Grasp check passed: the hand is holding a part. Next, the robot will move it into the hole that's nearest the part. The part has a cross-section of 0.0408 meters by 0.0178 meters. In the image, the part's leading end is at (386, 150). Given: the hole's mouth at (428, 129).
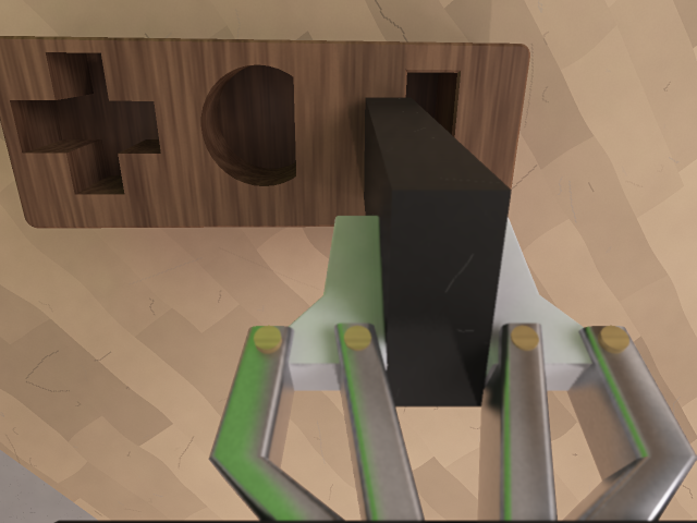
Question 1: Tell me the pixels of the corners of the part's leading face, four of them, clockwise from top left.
(365, 97), (411, 97), (406, 198), (363, 198)
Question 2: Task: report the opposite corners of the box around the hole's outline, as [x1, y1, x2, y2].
[401, 72, 458, 181]
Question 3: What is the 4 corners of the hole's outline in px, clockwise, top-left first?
(407, 72), (458, 72), (448, 181), (401, 181)
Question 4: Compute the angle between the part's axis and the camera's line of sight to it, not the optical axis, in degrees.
12°
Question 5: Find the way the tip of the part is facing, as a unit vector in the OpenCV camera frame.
[0.00, -0.41, 0.91]
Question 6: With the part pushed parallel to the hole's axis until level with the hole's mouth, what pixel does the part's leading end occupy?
(386, 149)
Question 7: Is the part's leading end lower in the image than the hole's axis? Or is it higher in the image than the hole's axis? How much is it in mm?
Lower, 8.1 mm
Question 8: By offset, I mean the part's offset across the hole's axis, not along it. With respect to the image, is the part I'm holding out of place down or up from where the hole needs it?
down
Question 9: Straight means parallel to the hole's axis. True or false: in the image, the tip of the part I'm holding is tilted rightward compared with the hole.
True
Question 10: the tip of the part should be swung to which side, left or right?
left
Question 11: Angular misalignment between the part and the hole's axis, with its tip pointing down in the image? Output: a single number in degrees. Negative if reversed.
-1
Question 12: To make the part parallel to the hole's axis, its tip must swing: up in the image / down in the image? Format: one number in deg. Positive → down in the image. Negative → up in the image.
1
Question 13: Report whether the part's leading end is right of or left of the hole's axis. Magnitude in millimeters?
Left, 17.0 mm
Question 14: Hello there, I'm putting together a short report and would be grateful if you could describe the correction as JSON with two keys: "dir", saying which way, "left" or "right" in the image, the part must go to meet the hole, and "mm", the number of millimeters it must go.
{"dir": "right", "mm": 17.0}
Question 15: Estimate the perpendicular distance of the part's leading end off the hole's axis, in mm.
18.9 mm
